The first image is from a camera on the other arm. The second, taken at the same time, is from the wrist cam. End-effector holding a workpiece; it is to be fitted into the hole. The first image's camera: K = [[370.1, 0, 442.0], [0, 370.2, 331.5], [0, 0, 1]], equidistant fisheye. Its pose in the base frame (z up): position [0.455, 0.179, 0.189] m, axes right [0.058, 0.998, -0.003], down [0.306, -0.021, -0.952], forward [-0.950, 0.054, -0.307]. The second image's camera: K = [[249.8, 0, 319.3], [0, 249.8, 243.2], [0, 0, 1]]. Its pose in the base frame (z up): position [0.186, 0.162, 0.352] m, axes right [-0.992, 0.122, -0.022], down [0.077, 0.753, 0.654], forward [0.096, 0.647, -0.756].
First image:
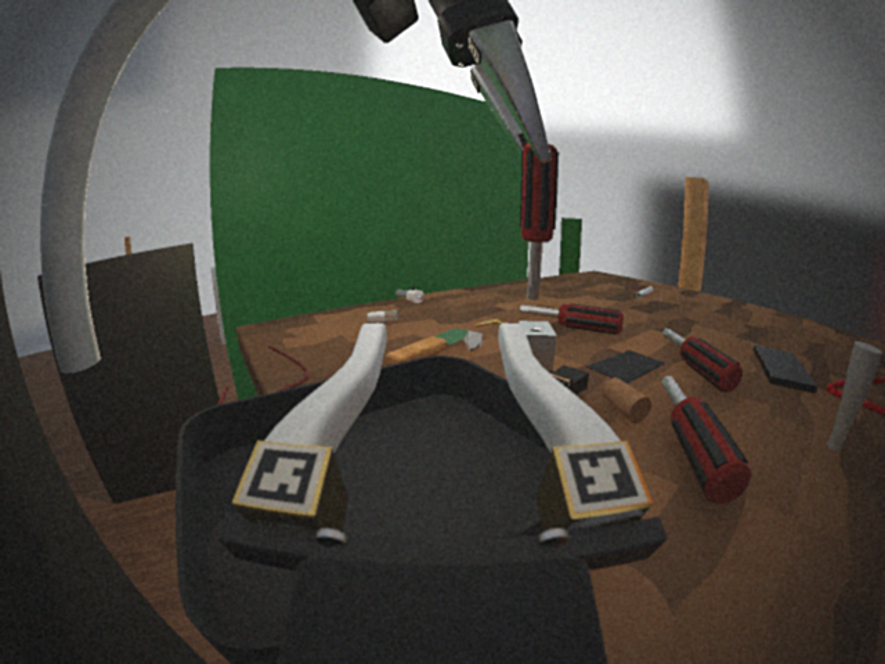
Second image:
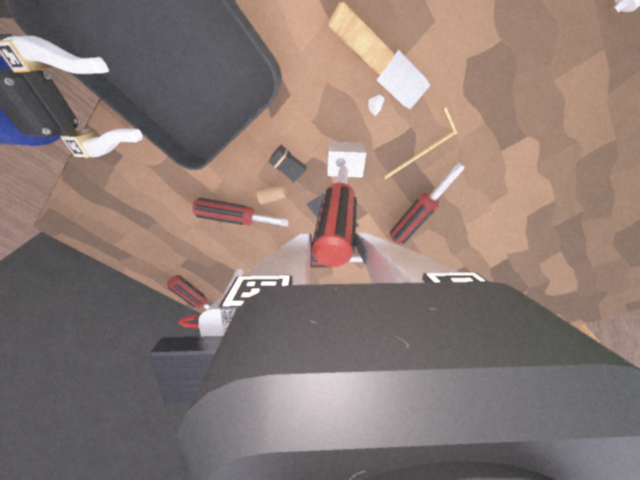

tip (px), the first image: (532, 298)
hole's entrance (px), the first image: (535, 329)
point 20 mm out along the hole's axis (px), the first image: (537, 305)
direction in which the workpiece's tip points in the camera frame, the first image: [0.01, 0.91, 0.41]
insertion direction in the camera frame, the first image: [0.00, 0.95, 0.31]
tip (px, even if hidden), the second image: (343, 169)
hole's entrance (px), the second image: (340, 162)
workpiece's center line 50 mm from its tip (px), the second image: (339, 196)
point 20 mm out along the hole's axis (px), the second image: (341, 171)
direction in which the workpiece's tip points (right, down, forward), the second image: [0.13, -0.65, 0.75]
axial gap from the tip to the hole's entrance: 25.1 mm
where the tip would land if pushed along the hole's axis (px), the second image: (342, 159)
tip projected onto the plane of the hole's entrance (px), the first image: (530, 329)
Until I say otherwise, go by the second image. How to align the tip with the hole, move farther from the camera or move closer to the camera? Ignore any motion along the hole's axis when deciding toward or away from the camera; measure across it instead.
farther
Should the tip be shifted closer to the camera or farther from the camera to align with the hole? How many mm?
farther, 3.6 mm
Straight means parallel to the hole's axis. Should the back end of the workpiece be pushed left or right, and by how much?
Right, 6.1°
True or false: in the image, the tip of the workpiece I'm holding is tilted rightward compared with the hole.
True
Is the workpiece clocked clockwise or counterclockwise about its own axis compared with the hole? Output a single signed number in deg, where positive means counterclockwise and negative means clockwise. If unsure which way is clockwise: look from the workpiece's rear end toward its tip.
5.0
